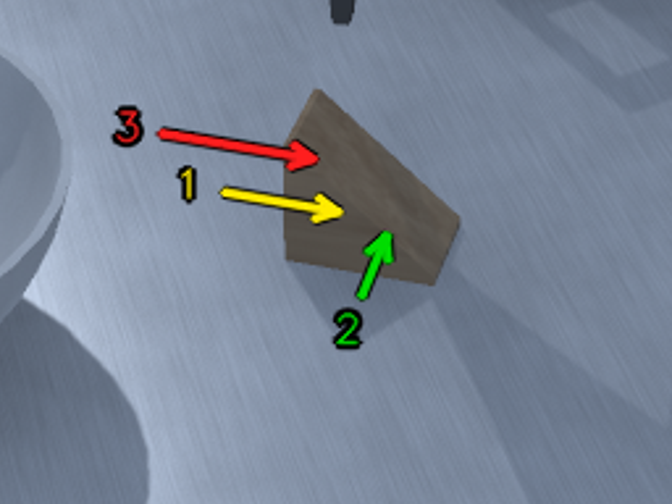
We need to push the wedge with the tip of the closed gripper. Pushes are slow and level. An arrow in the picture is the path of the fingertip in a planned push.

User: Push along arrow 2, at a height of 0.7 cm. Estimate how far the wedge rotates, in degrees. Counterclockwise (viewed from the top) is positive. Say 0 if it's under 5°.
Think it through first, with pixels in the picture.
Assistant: The push goes from (361, 295) to (386, 236).
In the picture, it goes mostly up.
The center of mass is at (352, 200). Projected to the push's height, it's at (352, 220).
The push's line passes right of the center of mass.
Pushing up, right of the center of mass, turns it counterclockwise.
Answer: 23
